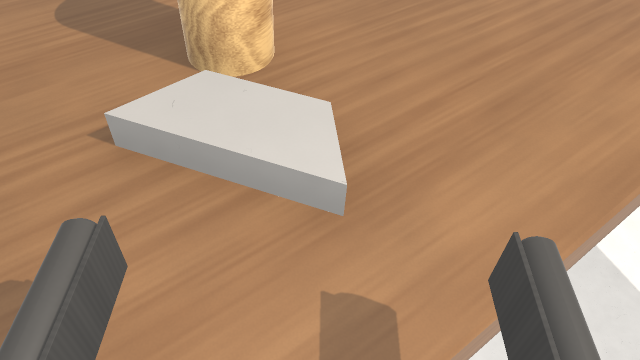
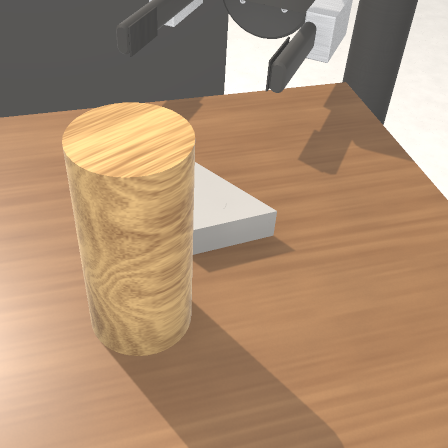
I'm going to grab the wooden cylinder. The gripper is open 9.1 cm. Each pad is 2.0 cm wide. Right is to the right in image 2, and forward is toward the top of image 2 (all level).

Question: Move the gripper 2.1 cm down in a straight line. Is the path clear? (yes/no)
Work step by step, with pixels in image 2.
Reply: Path of the gripper's tip: [196, 58] to [195, 90]
Height above the table: 4.4 cm to 2.3 cm
After 0.7 cm, the body of the gripper hits the table at [260, 45].
Answer: no
